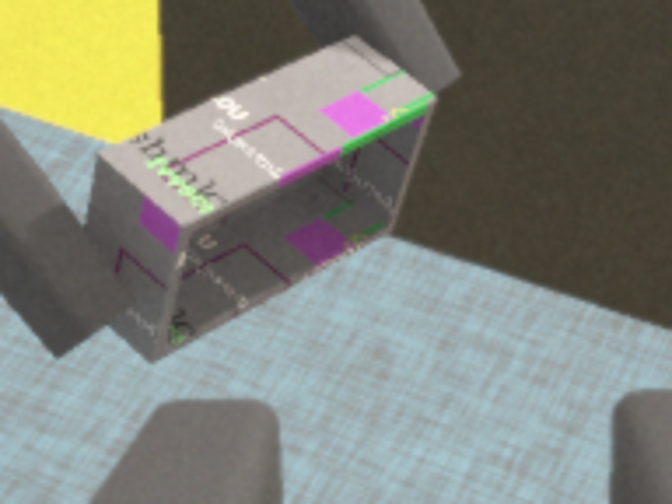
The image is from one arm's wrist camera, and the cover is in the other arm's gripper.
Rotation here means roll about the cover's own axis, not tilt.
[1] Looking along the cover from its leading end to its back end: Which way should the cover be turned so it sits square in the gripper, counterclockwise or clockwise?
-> counterclockwise
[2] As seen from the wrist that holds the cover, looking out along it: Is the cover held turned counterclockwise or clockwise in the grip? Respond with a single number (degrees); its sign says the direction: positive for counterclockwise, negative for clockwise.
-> 12
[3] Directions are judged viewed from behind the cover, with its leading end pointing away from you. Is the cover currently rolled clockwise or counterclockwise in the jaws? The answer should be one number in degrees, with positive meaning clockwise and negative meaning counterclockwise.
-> -12
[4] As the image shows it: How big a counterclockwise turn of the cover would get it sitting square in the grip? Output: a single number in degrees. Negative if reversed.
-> 12
